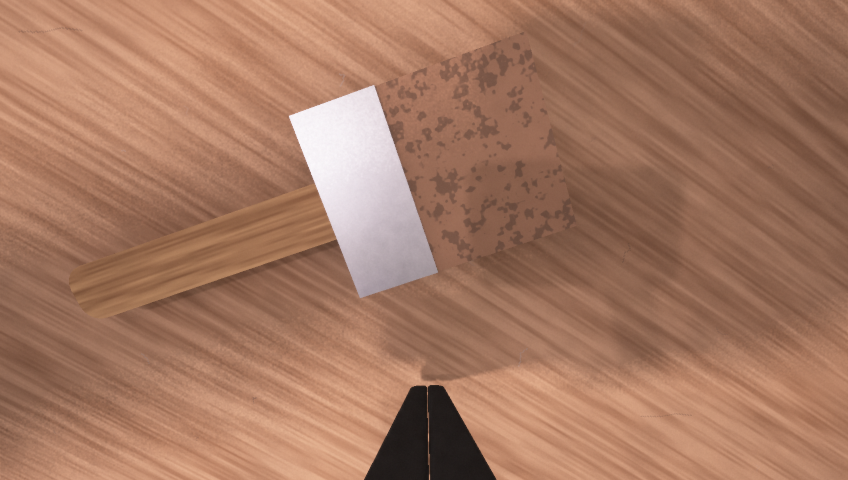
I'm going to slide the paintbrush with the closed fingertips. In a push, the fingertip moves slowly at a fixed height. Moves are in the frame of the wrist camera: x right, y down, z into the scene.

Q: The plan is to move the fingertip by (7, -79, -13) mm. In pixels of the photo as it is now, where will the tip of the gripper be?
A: (450, 154)

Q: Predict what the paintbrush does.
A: It slides, and turns counterclockwise by about 25° (seen from above).

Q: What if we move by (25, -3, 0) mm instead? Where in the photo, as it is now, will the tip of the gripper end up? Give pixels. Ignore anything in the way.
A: (497, 382)
